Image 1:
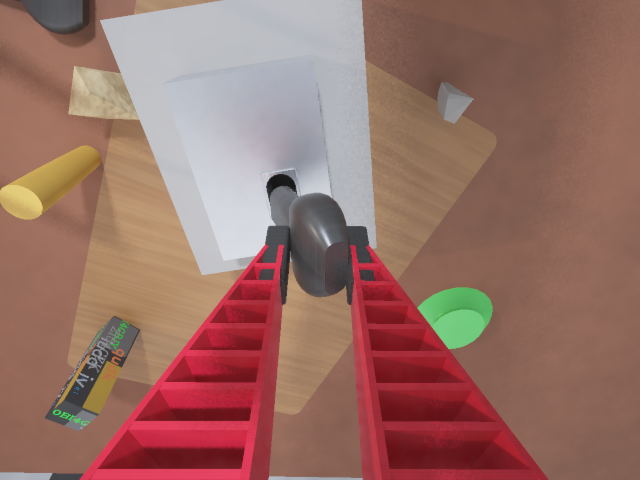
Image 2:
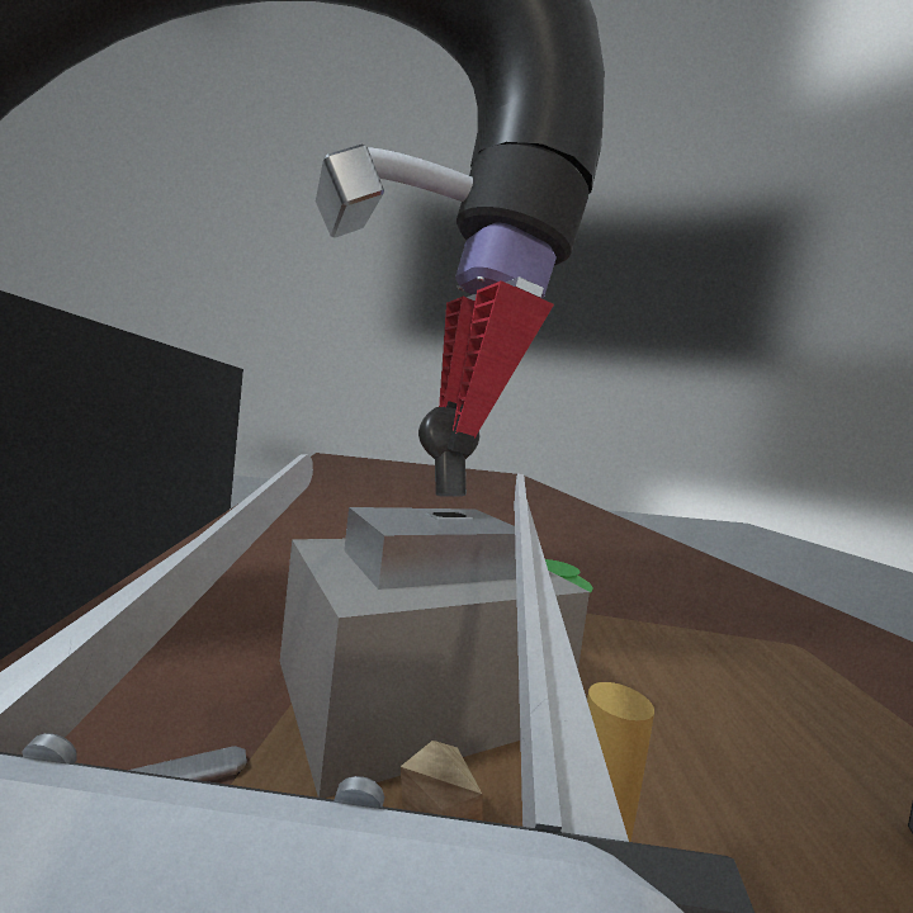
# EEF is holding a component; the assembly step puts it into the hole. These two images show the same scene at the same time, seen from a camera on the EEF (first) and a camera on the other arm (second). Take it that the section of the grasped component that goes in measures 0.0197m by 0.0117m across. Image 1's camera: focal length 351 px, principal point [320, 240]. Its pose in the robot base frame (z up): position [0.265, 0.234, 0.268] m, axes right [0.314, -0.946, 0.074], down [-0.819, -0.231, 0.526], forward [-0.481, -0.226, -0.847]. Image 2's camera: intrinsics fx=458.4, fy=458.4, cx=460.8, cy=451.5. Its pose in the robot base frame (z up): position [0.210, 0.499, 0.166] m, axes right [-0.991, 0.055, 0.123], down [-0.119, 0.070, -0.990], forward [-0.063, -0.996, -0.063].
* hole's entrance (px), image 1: [282, 195]
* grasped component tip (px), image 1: [282, 205]
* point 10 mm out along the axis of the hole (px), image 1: [282, 204]
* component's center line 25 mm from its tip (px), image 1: [302, 228]
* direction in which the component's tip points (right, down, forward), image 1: [-0.41, -0.46, 0.79]
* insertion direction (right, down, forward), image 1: [-0.07, -0.53, 0.85]
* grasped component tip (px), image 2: [451, 495]
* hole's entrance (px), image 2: [449, 514]
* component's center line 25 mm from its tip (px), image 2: [450, 455]
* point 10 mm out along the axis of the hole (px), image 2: [451, 499]
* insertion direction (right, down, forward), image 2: [-0.12, 0.99, 0.06]
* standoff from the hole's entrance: 12.5 mm
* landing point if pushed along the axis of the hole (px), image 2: [448, 514]
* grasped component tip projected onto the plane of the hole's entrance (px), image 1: [282, 194]

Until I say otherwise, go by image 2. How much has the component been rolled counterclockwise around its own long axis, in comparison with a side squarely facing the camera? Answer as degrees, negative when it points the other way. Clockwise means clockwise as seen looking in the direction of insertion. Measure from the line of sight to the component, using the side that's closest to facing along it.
20.9

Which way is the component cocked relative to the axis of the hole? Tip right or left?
right

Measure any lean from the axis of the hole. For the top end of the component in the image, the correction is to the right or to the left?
right

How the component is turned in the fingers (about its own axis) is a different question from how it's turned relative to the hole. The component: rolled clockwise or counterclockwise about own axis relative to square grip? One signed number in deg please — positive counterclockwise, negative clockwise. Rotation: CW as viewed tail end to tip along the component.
0.4

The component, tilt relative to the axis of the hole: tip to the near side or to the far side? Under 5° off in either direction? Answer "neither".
near side

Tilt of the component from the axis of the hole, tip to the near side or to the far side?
near side

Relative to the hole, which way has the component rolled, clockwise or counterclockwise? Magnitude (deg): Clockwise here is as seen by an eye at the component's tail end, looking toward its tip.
8.4° clockwise
